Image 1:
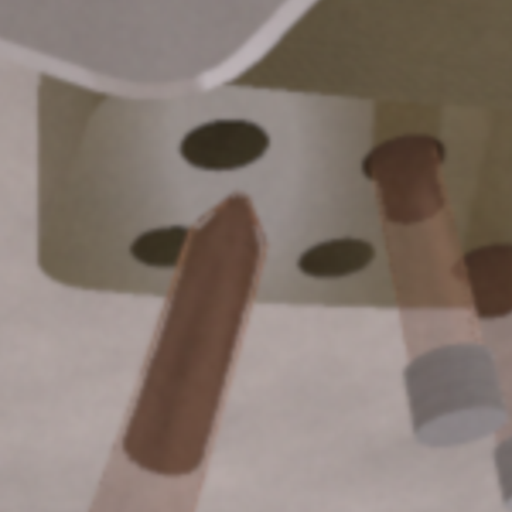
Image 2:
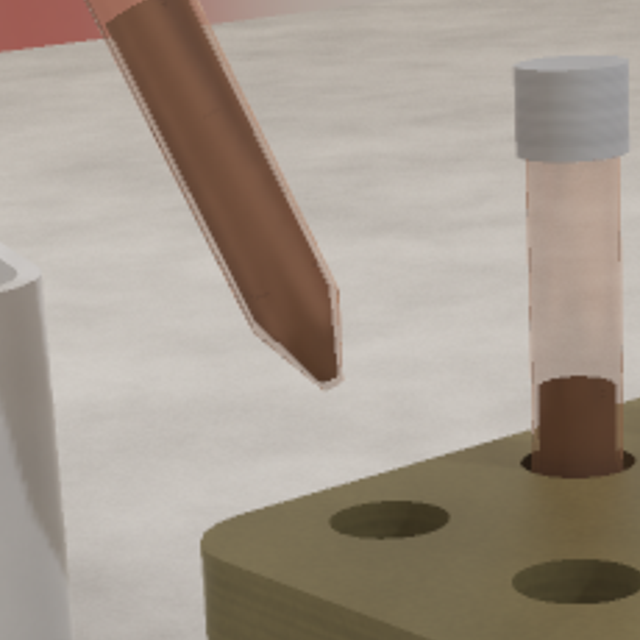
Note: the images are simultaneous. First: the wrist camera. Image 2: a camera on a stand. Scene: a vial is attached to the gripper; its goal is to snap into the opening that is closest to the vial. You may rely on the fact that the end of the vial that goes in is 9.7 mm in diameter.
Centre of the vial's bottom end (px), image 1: [240, 197]
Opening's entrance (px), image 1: [224, 145]
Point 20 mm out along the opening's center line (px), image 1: [238, 269]
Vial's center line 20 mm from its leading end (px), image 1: [208, 305]
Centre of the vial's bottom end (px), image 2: [332, 384]
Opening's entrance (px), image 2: [389, 519]
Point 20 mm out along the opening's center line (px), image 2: [380, 327]
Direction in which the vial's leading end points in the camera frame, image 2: [0.44, 0.84, 0.33]
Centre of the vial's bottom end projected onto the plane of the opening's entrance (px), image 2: [338, 508]
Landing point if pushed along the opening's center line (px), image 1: [230, 115]
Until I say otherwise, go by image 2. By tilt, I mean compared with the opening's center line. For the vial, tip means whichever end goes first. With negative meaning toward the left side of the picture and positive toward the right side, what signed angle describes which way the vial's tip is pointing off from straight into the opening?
+22°
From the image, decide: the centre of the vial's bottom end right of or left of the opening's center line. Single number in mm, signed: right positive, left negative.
-5.1
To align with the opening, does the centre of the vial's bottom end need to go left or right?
Right
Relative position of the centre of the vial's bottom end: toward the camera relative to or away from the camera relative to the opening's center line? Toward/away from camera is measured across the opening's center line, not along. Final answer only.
Away
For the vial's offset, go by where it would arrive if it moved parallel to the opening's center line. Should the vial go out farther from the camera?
No
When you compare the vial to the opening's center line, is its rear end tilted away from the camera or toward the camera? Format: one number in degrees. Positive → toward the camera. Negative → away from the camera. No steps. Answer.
+5
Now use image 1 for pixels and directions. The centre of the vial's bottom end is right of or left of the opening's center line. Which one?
Right
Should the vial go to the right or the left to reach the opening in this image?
The left
